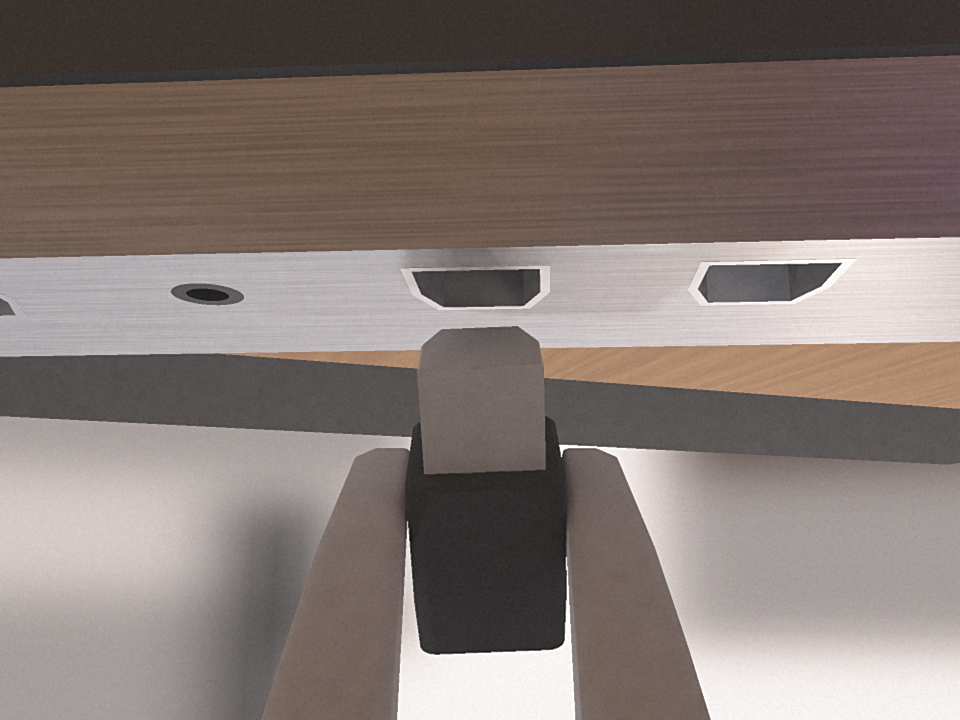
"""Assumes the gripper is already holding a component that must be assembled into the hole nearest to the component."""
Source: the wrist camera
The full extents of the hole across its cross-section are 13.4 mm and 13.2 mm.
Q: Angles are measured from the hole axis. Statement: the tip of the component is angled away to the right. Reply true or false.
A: false
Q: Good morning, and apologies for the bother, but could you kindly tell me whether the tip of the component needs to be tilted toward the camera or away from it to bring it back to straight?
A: Away
